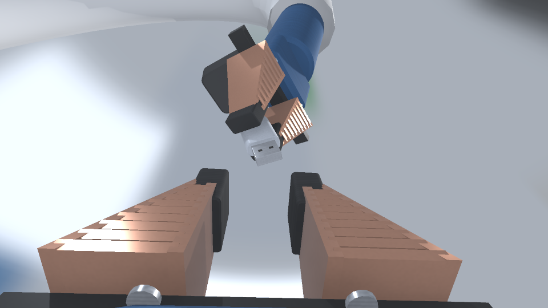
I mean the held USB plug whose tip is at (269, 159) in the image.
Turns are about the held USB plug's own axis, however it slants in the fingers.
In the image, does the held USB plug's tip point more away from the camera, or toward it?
toward
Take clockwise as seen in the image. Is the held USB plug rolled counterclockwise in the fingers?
no
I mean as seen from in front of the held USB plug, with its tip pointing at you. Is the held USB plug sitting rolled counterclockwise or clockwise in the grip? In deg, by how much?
clockwise, 19 degrees
